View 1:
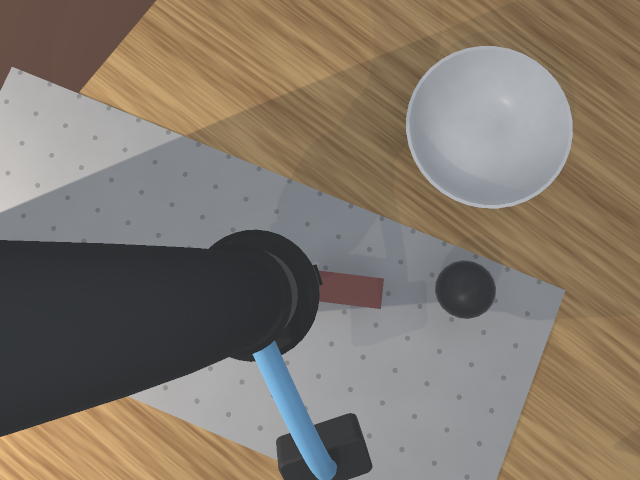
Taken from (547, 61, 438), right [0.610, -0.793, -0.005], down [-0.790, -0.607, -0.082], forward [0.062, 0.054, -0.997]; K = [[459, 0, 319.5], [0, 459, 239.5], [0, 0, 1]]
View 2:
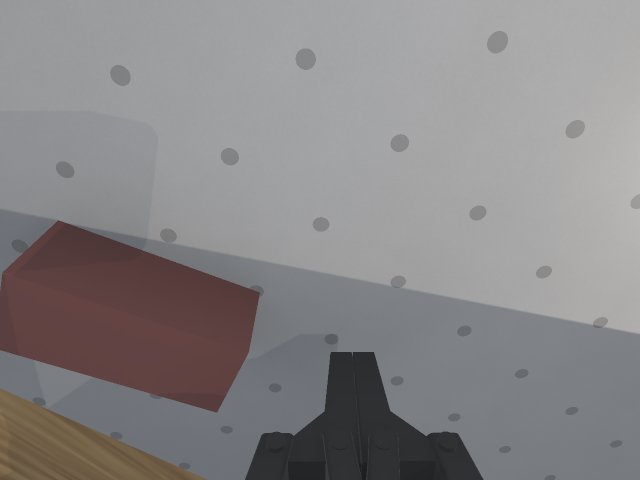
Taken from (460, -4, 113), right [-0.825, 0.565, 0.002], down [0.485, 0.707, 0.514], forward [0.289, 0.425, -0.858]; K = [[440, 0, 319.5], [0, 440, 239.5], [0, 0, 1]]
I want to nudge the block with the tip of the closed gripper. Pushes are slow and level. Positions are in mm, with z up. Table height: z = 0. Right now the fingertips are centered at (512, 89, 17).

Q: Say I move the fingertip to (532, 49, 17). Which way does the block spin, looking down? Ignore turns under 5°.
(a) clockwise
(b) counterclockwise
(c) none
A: b

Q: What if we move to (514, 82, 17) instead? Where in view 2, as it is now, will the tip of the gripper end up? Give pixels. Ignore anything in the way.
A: (331, 365)
